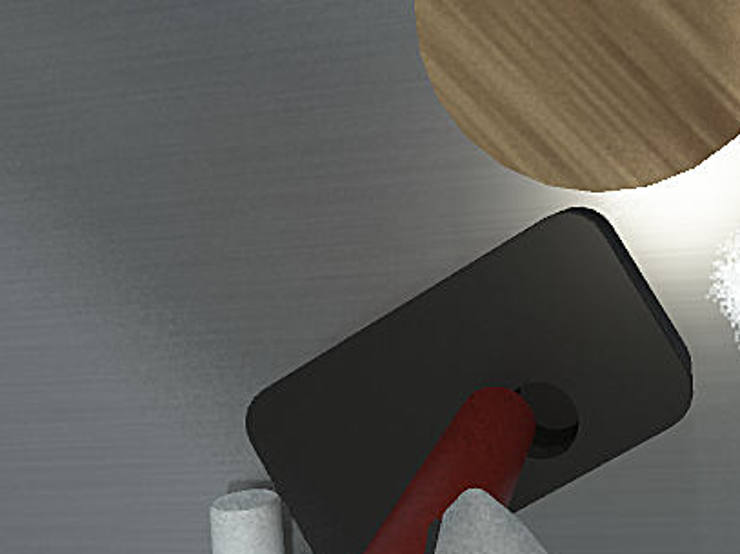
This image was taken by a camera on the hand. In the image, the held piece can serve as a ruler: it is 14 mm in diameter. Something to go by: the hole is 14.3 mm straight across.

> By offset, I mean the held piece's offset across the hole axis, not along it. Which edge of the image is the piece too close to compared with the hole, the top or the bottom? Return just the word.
top
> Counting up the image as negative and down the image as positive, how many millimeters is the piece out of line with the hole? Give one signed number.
-0.7 mm
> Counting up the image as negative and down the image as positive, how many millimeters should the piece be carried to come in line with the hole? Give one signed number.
+0.7 mm
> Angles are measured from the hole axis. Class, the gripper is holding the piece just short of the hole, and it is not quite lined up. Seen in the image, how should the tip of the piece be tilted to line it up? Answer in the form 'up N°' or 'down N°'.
down 3°
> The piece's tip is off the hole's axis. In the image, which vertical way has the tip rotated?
Up
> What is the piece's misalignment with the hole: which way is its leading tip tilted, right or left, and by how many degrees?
Left, 2 degrees
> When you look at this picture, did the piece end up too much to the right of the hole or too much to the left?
left
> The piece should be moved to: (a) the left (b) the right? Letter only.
b
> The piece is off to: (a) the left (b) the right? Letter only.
a
